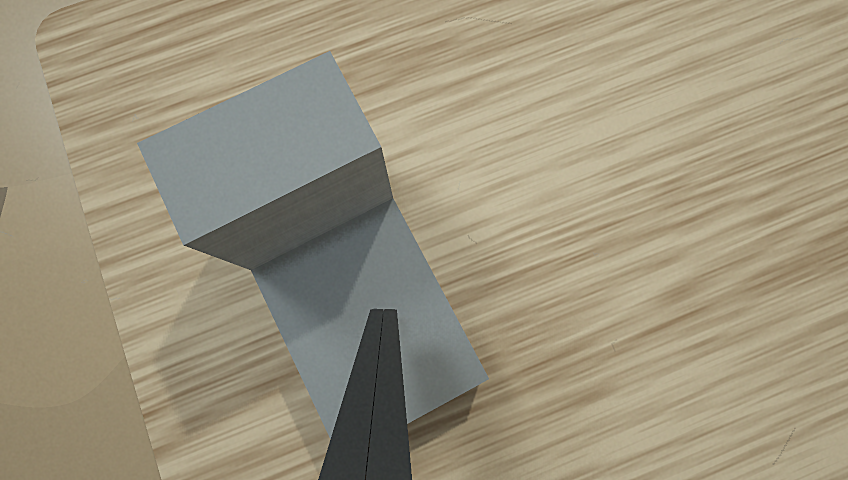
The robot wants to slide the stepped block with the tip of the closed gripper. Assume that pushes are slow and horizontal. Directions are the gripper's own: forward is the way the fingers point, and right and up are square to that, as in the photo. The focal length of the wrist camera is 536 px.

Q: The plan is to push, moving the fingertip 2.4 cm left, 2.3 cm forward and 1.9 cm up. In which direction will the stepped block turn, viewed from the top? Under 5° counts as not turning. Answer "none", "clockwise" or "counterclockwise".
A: none
